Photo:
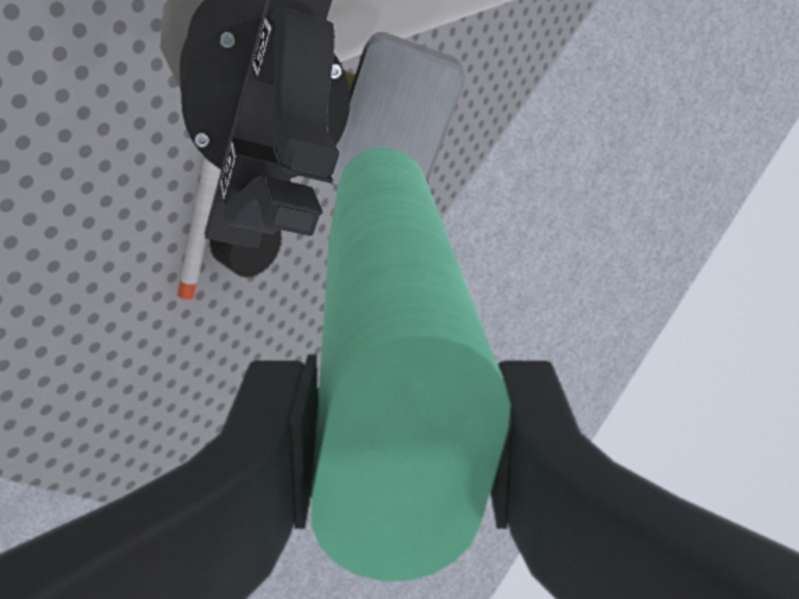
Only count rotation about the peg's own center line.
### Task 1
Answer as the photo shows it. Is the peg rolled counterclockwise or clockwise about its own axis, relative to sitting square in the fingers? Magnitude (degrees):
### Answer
clockwise, 11.5°
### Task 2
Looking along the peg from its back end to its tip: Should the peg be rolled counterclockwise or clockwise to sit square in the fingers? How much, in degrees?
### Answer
counterclockwise, 11.5°
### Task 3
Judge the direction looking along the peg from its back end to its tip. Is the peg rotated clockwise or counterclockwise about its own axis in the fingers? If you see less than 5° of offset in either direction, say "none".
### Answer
clockwise
